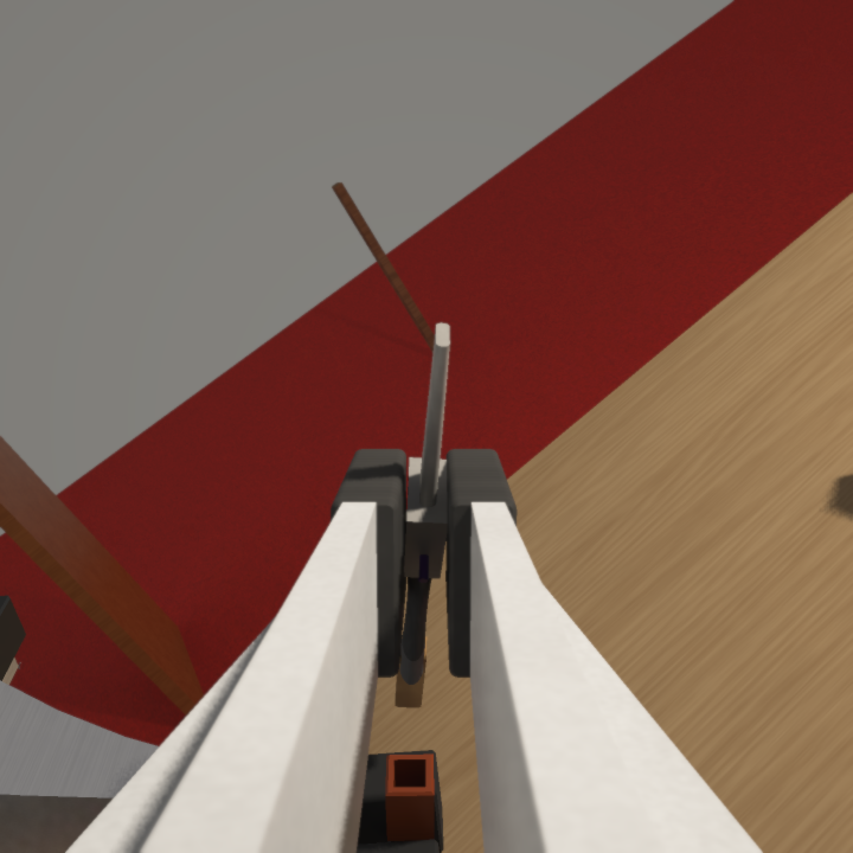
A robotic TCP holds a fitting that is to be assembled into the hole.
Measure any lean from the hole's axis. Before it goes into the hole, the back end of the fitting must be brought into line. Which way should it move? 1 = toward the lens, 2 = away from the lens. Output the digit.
2
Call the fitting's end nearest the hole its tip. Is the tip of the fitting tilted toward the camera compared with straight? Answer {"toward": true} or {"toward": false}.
{"toward": false}
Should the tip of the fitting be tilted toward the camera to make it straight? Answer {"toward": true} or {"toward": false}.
{"toward": true}
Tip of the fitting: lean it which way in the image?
Right
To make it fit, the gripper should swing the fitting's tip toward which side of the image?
Right
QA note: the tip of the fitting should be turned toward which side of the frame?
Right
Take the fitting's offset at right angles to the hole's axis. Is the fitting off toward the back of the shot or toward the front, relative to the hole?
Toward the back
